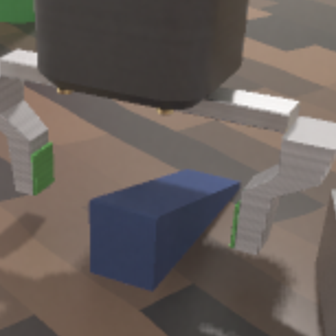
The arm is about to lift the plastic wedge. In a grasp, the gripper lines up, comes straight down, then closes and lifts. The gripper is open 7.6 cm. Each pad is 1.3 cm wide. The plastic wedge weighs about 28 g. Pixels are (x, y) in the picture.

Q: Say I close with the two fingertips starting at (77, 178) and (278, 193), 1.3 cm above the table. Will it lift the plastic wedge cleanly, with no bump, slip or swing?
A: No.
